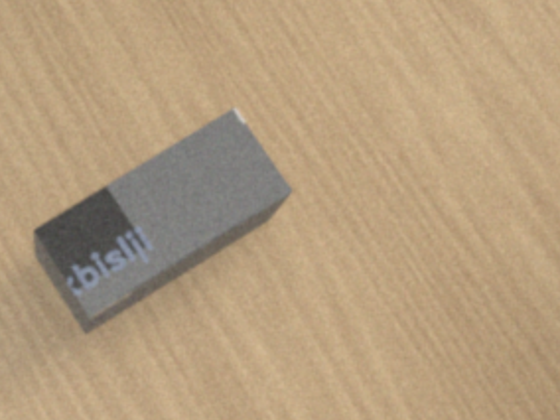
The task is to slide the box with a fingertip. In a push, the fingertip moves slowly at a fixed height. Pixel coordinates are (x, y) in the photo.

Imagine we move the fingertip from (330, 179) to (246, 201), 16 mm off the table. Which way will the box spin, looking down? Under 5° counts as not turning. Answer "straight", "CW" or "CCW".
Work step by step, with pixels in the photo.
In the photo, it goes mostly left.
The center of mass is at (157, 225).
The push's line passes through the center of mass.
Pushing left, through the center of mass, slides it with almost no turn.
Answer: straight
